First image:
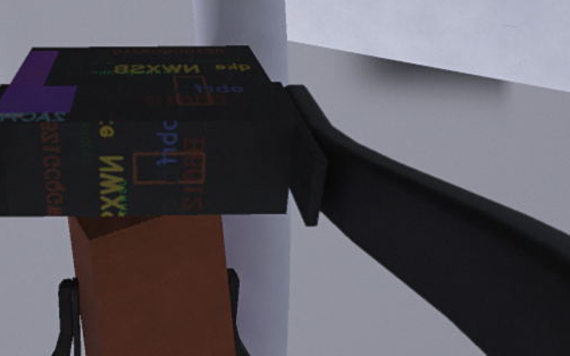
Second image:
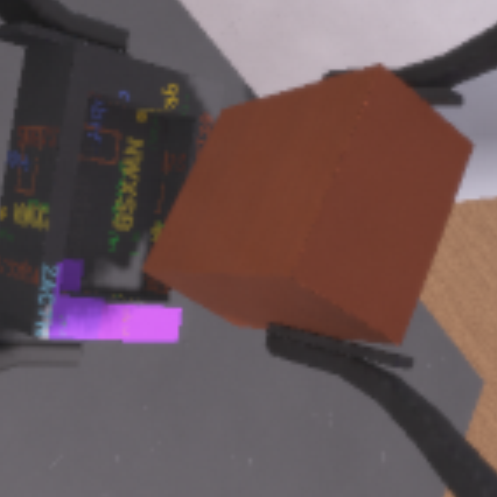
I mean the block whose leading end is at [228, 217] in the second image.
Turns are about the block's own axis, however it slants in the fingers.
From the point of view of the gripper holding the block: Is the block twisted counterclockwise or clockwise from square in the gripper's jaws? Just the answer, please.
clockwise

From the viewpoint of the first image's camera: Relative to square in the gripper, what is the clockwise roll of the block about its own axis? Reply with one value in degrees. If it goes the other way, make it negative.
-18

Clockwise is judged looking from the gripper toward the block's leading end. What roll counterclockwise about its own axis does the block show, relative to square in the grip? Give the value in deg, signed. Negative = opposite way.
-18
